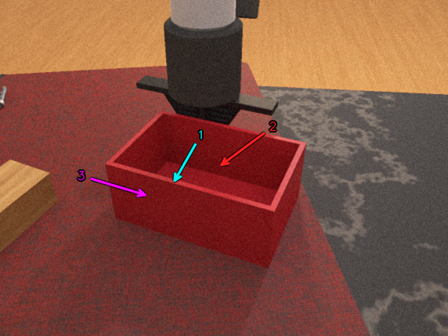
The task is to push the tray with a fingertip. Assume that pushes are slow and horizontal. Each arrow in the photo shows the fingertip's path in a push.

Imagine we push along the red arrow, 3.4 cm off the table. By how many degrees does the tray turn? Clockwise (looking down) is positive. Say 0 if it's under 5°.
0

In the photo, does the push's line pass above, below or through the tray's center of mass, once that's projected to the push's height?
Through it

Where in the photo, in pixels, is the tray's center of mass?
(209, 187)

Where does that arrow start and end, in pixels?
From (263, 133) to (221, 164)
